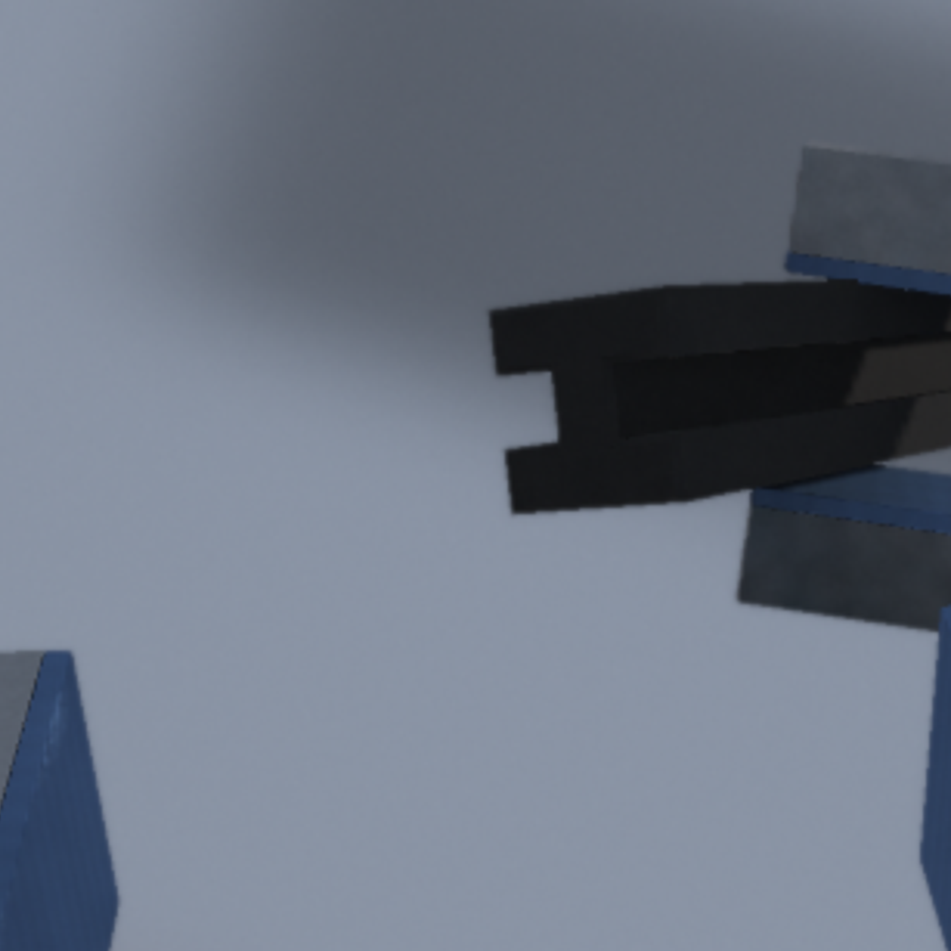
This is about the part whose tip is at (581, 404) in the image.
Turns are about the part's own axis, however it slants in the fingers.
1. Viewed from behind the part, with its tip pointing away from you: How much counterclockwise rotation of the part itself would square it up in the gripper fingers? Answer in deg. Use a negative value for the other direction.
16
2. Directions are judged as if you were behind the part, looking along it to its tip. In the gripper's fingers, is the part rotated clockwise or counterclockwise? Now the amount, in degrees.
16 deg clockwise
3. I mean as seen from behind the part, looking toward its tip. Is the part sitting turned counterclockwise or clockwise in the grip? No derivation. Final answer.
Clockwise
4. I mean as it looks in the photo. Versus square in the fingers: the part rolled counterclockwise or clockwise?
Counterclockwise
